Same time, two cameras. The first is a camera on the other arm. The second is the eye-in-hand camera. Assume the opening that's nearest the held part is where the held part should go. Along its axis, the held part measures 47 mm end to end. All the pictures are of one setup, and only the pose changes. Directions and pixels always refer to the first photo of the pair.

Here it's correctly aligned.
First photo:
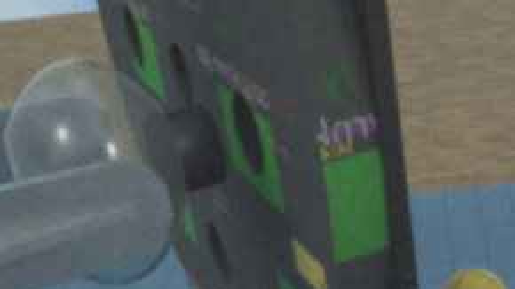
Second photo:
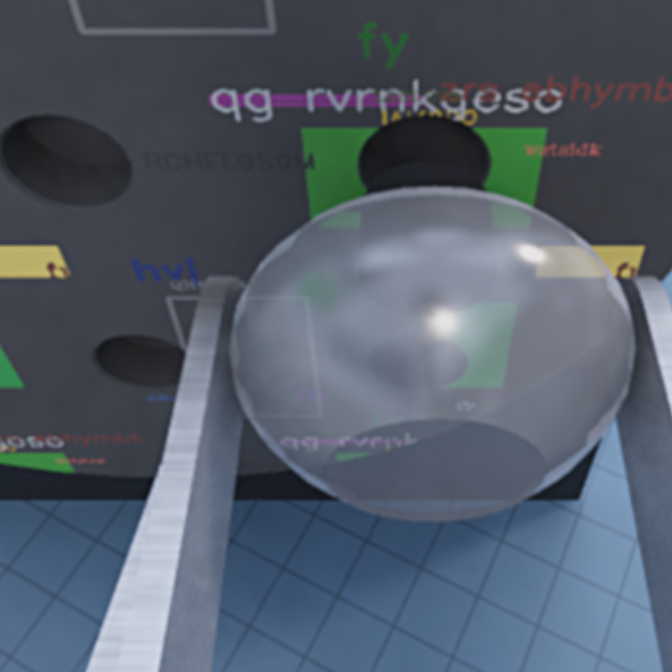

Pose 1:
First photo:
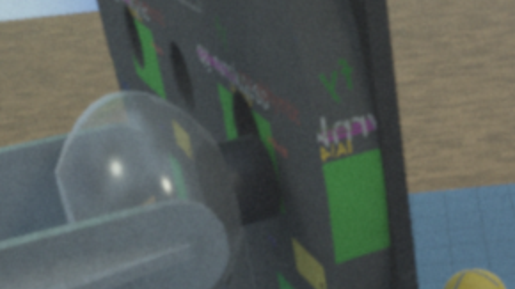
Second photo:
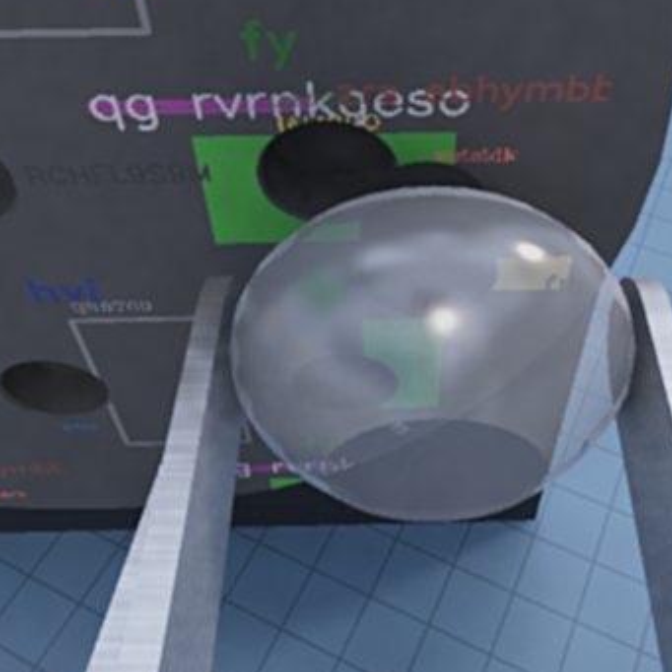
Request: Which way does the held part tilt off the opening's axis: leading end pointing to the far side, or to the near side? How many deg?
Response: Near side, 2°
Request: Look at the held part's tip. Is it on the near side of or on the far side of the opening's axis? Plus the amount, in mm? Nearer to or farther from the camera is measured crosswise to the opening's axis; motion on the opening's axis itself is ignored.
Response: Near side, 12 mm
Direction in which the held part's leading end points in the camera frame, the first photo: [0.90, -0.29, 0.34]

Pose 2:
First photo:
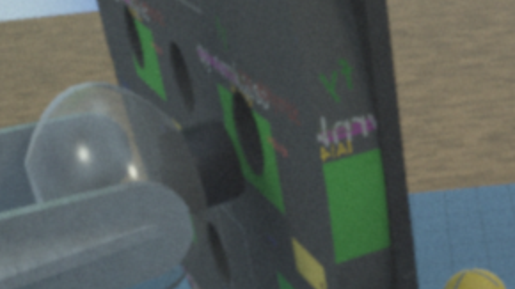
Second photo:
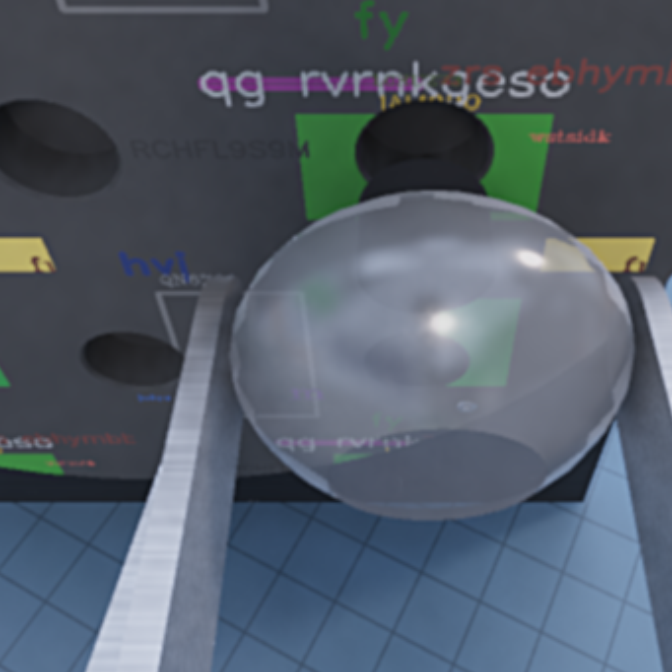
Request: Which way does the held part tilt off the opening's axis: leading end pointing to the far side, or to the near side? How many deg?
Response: 0°
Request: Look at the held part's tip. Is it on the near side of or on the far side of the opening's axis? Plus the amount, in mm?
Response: Far side, 2 mm
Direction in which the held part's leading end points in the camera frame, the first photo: [0.87, -0.33, 0.35]

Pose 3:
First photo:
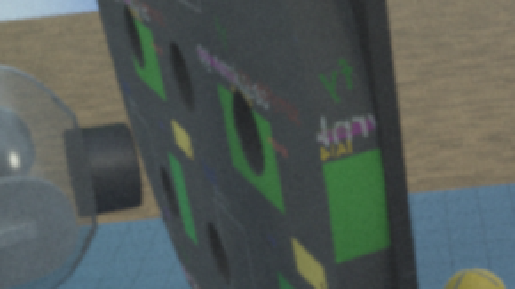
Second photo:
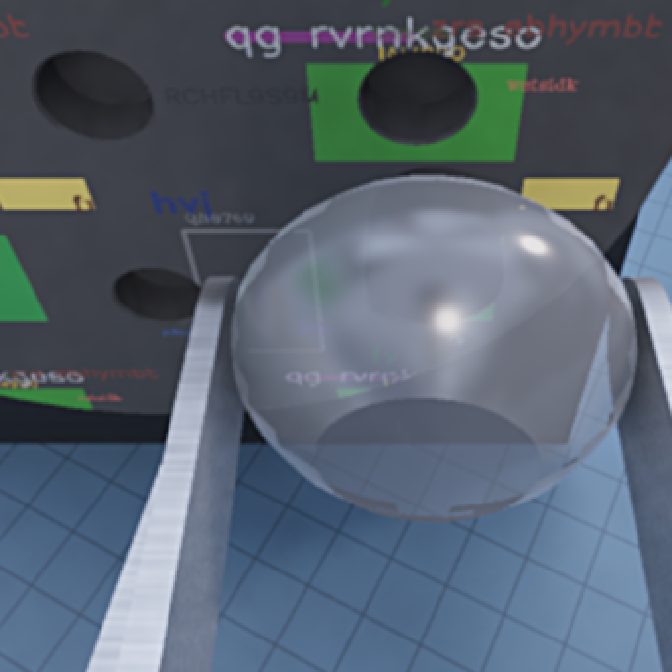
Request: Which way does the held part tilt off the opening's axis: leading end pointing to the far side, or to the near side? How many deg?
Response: Near side, 1°
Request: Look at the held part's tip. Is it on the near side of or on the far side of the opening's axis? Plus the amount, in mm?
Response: Near side, 3 mm
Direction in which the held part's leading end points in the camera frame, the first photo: [0.92, -0.18, 0.35]
